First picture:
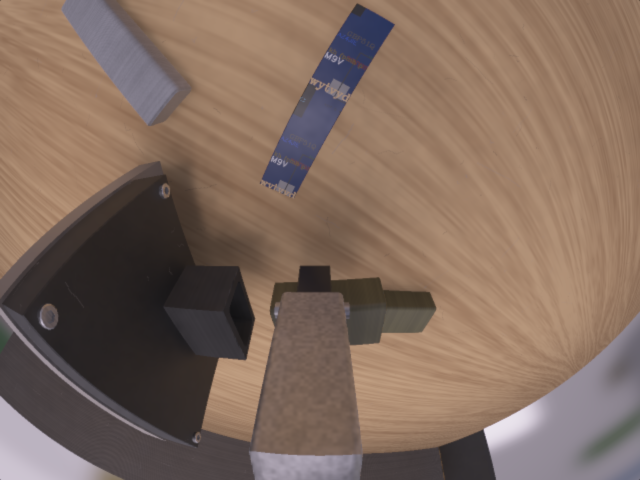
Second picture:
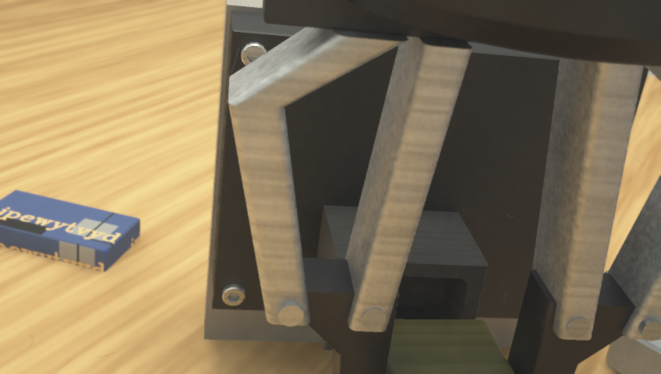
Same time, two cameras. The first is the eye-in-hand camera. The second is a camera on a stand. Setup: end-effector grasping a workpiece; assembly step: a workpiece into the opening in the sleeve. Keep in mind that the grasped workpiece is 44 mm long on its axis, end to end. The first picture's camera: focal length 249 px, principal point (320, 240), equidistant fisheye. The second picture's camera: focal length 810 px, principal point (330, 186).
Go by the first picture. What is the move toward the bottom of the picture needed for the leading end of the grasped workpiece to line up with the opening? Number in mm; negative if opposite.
0.1
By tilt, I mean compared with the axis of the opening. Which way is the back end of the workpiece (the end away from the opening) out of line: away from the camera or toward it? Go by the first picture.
Toward it
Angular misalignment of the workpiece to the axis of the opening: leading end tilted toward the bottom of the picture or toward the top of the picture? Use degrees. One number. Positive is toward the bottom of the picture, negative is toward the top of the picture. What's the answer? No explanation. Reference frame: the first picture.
1
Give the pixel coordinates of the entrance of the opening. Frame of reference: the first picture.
(242, 315)
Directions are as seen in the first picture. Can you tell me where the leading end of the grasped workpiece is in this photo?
(278, 316)
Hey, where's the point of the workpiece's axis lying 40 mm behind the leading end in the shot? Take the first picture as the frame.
(369, 312)
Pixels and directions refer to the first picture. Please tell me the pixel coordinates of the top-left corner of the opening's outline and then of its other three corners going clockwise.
(239, 278), (252, 319), (246, 349), (228, 310)
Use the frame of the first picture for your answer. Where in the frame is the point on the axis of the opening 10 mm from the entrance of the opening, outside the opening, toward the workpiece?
(263, 316)
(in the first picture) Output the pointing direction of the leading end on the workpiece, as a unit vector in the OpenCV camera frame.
[-1.00, 0.06, 0.04]
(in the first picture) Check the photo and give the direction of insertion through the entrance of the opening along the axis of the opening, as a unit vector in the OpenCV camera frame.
[-1.00, 0.02, 0.02]
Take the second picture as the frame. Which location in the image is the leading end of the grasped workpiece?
(421, 350)
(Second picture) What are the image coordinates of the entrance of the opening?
(405, 308)
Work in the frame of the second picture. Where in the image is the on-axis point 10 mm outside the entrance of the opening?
(414, 332)
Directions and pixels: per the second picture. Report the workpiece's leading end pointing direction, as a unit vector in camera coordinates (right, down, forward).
[-0.16, -0.43, 0.89]
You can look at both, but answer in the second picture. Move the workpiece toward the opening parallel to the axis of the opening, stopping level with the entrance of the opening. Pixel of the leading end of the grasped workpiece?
(406, 308)
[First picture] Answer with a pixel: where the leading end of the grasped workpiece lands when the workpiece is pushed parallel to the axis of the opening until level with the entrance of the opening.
(242, 315)
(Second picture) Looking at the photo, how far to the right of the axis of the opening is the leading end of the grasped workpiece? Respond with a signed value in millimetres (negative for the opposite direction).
0.1
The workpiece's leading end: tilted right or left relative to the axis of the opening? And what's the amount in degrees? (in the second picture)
left, 2 degrees
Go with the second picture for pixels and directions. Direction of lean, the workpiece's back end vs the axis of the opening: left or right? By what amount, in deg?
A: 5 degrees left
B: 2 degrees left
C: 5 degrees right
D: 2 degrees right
D
